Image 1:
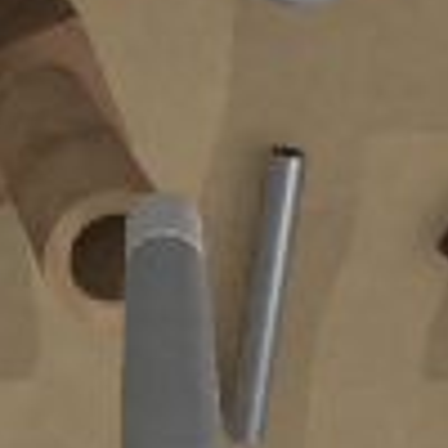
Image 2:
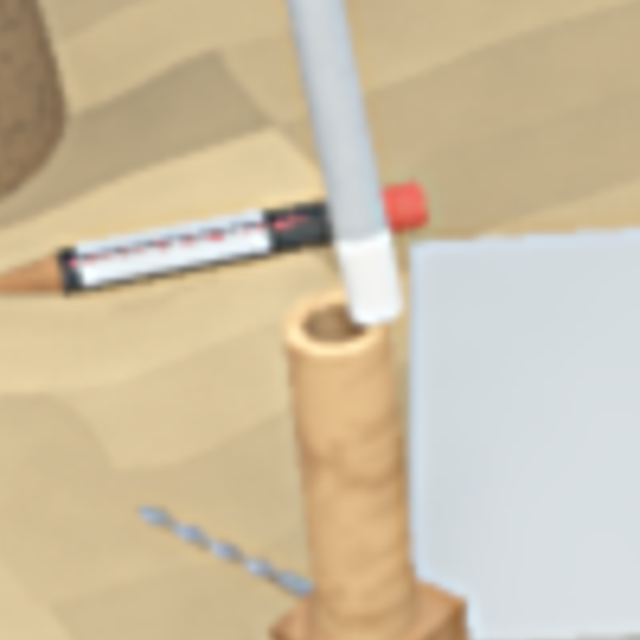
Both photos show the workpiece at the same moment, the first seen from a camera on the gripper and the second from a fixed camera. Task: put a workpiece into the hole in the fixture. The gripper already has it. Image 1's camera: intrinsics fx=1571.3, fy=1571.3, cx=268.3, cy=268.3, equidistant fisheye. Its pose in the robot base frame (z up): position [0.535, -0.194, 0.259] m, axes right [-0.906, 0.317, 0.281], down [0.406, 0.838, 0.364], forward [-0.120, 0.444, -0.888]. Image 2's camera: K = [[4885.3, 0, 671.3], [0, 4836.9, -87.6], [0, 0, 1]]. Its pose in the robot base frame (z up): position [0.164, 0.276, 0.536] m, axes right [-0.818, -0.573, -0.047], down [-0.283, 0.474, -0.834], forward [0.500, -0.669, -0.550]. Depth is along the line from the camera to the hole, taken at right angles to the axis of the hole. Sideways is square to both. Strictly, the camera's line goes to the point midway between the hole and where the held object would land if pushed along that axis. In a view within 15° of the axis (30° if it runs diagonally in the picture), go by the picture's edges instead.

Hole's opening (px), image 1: (115, 260)
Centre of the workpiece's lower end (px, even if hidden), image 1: (163, 223)
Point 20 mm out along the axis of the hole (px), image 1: (158, 339)
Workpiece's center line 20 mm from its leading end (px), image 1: (166, 298)
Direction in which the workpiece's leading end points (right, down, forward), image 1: [-0.08, -0.36, 0.93]
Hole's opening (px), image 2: (336, 321)
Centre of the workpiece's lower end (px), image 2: (378, 315)
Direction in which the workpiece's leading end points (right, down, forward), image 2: [0.15, 0.91, 0.39]
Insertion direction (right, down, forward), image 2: [0.05, 0.83, 0.55]
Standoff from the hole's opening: 1.8 mm
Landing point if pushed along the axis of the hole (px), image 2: (379, 325)
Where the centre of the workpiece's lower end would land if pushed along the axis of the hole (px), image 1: (159, 217)
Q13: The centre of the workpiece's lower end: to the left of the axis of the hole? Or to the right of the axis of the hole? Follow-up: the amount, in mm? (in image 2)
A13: Right, 6.0 mm
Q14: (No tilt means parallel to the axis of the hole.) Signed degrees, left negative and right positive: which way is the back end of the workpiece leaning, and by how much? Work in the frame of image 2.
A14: -5°
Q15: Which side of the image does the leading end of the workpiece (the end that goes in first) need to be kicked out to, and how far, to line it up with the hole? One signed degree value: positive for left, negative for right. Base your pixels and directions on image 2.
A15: 5°
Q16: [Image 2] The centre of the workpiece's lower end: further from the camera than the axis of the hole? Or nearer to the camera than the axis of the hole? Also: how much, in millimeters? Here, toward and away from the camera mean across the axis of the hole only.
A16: Nearer, 2.0 mm
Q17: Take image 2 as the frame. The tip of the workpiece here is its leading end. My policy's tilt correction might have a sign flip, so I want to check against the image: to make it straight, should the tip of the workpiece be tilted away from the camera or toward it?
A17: The tip should be tilted away from the camera.
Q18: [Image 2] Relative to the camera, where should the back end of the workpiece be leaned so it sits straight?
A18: Toward the camera
